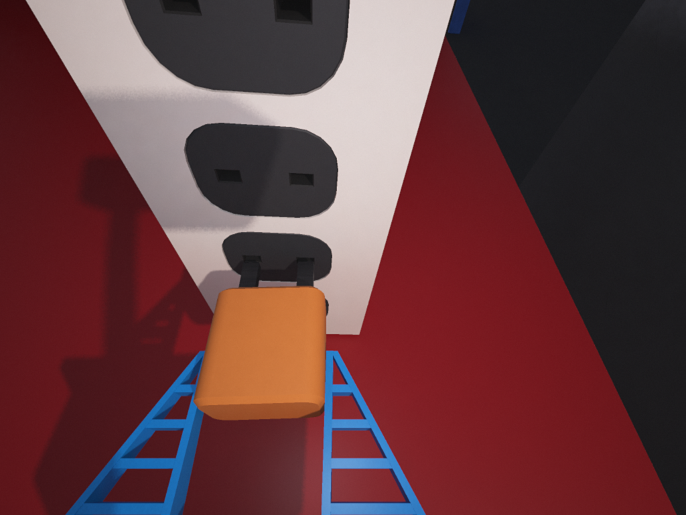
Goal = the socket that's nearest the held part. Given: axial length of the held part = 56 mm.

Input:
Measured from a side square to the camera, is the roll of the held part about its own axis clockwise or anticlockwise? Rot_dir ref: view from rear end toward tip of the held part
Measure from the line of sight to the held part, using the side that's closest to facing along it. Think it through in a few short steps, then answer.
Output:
Across its tip, its midline runs from [244, 264] to [314, 263]
Square to the camera, that would run from [243, 260] to [313, 267]
So it's rolled about 13° anticlockwise
=> anticlockwise
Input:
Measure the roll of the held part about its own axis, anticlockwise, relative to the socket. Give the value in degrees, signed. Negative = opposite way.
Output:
4
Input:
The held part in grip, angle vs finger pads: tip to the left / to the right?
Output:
left
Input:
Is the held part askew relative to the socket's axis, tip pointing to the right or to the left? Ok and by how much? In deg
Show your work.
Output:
Tip at [279, 263]
50 mm back along its center line: [265, 391]
If it were straight, that would be at [261, 392]
The difference has a component of 3.2 px to the right
At about 3.22 px/mm, that's 3.2 / 3.22 = 1.0 mm
Its rear end leans asin(1.0 / 50) = 1° that way, so its tip points to the left
=> left, 1 degree
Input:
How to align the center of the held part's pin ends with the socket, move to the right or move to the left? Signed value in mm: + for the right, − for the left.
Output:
-0.4
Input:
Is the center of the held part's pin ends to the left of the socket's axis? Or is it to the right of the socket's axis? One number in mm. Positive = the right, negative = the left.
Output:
0.4
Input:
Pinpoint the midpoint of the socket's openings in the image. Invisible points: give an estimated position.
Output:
[278, 260]
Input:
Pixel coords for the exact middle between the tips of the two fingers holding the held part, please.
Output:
[270, 353]
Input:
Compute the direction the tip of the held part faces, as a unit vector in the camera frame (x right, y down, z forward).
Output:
[-0.03, -0.80, 0.60]
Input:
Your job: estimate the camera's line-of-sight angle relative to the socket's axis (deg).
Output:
55 degrees
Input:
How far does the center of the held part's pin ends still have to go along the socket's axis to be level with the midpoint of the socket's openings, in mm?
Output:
2.4 mm
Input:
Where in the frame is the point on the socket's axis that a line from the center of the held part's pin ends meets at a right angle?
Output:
[278, 265]
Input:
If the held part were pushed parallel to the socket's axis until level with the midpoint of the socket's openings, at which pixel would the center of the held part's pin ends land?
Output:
[280, 259]
